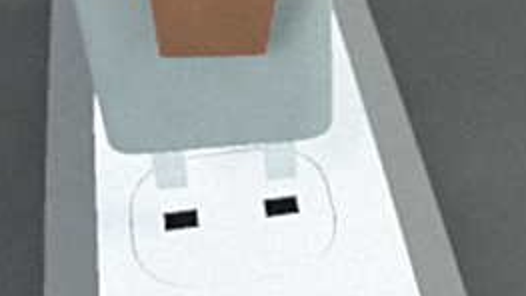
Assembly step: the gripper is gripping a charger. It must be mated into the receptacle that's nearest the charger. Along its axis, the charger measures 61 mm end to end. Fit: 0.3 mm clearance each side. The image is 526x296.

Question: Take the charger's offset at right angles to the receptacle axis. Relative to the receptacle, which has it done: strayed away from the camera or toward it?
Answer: toward
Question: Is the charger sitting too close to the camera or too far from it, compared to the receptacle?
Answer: Too close
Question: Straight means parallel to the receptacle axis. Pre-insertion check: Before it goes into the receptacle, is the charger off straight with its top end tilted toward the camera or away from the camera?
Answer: Its top end is tilted 5.0° away from the camera.
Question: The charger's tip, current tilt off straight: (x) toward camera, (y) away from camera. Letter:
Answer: x
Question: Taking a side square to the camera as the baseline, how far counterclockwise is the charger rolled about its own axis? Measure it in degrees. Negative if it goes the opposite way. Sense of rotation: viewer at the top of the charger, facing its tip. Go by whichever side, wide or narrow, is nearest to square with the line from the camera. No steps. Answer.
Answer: -2.5
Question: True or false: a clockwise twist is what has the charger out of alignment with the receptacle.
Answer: True
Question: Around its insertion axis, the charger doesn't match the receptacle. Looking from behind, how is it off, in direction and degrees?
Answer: Clockwise by 4.0°
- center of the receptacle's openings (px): (231, 213)
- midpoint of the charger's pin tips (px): (226, 179)
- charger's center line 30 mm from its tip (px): (213, 63)
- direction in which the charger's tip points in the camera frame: [0.09, 0.73, 0.68]
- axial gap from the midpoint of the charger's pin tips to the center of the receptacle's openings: 14.5 mm
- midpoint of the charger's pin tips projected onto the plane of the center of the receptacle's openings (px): (231, 221)
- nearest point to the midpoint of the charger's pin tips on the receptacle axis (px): (226, 170)
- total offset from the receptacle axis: 2.2 mm
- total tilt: 5.0°
